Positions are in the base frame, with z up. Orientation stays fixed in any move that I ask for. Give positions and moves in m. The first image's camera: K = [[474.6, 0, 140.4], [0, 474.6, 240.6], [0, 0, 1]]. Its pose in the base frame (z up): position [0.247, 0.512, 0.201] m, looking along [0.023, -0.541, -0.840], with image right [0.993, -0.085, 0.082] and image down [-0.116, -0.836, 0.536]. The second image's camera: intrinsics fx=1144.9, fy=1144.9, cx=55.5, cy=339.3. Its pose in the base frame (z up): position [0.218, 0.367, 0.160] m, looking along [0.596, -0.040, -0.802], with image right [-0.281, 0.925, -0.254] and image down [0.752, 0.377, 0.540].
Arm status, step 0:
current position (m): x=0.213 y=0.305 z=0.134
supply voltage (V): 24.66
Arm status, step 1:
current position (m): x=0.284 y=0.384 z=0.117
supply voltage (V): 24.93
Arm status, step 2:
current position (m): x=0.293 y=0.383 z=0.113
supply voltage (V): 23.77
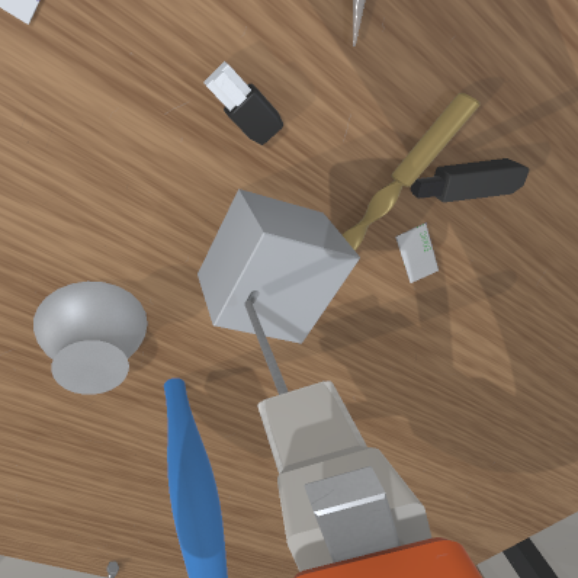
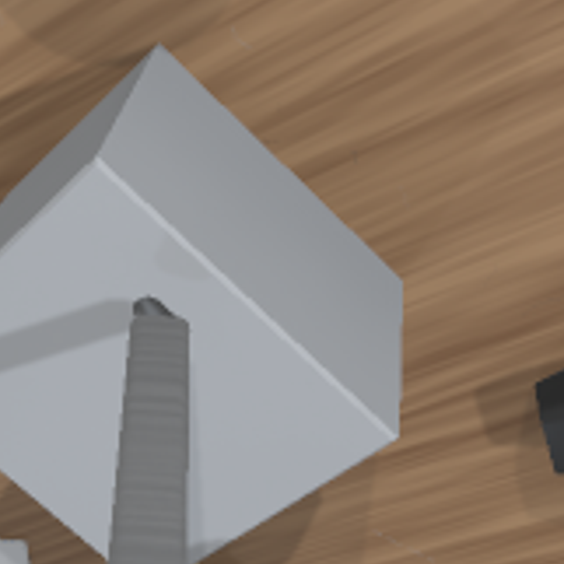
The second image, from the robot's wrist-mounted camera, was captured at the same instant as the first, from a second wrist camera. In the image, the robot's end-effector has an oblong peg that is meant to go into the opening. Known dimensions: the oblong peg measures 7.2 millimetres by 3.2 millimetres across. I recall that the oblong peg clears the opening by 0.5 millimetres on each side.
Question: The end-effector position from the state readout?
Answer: x=0.293 y=0.383 z=0.113
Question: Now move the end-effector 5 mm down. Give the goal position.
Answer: x=0.293 y=0.383 z=0.108
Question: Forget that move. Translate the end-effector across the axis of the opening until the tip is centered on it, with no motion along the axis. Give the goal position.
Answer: x=0.296 y=0.383 z=0.113
